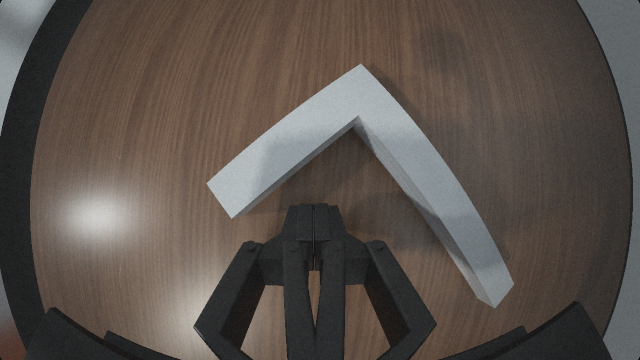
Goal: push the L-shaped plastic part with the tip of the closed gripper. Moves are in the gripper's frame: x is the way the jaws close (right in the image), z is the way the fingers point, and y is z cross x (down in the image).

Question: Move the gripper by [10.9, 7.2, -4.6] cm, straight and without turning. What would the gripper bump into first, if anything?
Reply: Nothing
